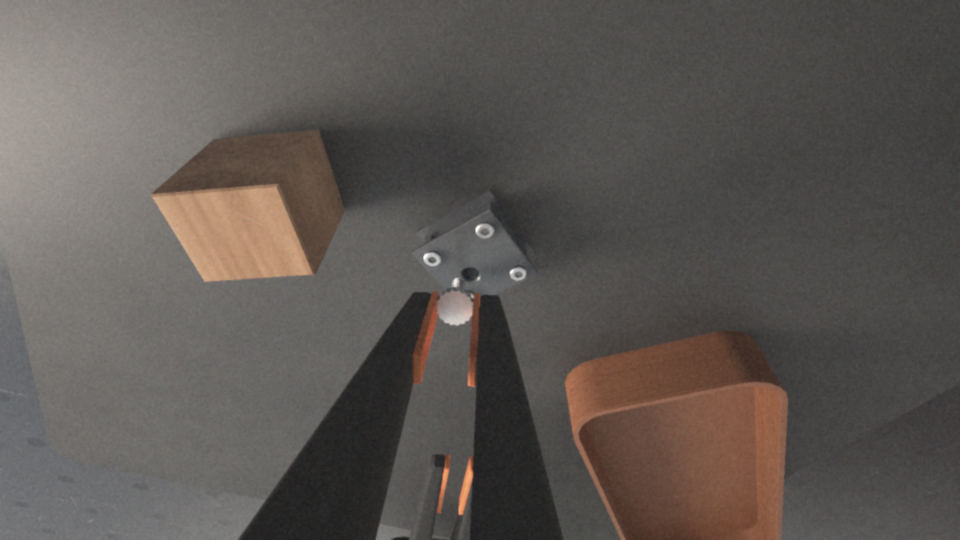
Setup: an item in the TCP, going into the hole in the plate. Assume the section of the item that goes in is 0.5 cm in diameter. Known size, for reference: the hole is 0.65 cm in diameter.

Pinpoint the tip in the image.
(459, 283)
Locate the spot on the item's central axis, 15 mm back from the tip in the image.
(456, 299)
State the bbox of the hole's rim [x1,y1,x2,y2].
[461, 268, 479, 281]
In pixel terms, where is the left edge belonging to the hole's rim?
(461, 274)
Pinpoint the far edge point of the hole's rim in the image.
(470, 281)
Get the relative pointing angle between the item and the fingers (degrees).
0.0°
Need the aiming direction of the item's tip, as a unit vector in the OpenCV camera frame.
[0.02, -0.32, 0.95]
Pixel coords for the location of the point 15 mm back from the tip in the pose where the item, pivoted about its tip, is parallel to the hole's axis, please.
(456, 312)
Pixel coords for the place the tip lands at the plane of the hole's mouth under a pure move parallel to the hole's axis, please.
(459, 274)
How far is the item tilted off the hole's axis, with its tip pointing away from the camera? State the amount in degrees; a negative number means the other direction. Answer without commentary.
20.1
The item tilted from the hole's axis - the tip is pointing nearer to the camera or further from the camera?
Further
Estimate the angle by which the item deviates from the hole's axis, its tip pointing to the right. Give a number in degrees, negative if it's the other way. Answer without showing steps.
1.5
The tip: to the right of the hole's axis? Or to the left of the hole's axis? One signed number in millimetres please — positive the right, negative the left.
-4.0
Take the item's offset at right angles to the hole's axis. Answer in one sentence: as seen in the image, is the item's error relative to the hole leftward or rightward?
Its error is leftward.
